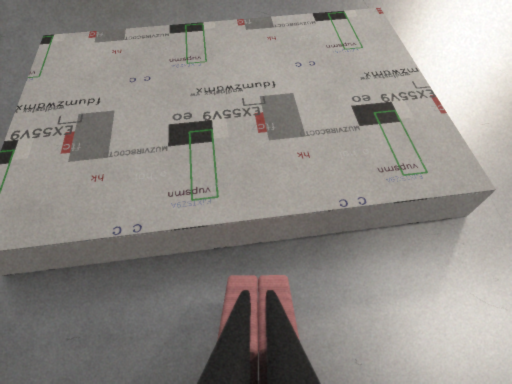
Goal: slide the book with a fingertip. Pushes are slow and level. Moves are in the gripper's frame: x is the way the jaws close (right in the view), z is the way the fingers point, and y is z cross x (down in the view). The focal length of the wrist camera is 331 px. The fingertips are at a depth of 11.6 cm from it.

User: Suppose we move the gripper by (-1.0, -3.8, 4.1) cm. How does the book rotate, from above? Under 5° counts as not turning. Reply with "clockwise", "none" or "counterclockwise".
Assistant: none
